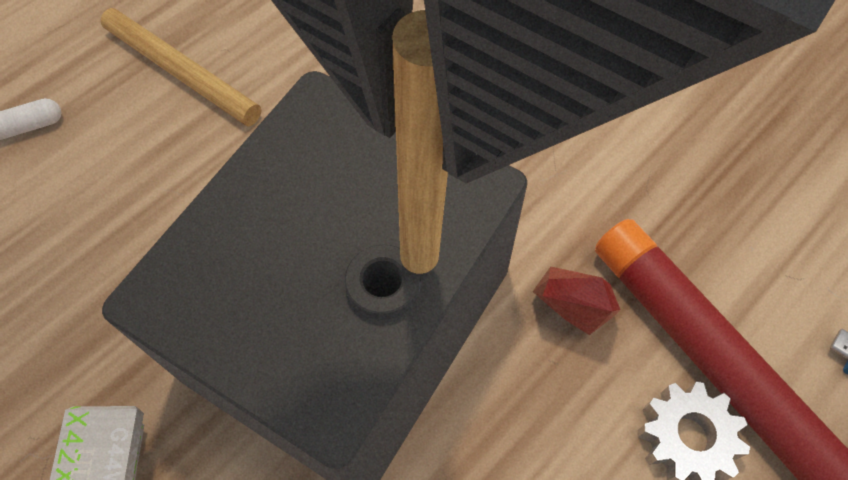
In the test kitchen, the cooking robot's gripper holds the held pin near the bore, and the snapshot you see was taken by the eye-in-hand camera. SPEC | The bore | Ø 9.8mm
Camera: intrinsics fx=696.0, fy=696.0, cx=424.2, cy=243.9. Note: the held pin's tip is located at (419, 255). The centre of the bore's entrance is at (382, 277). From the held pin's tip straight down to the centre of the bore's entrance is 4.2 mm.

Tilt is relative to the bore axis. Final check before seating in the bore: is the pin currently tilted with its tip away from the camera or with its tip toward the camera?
It is tilted with its tip 5° away from the camera.
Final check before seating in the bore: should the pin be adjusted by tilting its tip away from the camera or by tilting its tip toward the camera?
It should be adjusted by tilting its tip 5° toward the camera.
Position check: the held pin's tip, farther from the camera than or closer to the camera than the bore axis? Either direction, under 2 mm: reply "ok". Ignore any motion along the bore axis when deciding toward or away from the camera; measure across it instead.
Farther
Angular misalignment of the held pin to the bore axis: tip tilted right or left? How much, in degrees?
Left, 1 degree
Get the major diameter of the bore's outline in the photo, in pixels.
40 px
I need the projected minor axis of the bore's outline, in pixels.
36 px
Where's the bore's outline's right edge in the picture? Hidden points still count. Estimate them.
(402, 275)
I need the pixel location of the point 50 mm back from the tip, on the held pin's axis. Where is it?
(423, 152)
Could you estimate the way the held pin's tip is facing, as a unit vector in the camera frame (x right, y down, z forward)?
[-0.02, 0.37, 0.93]
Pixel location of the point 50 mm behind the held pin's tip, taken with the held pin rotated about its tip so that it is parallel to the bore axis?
(413, 133)
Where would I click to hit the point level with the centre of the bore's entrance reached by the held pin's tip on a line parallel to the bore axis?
(419, 262)
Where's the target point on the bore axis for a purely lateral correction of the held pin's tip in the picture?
(381, 270)
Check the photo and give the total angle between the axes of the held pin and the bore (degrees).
5 degrees
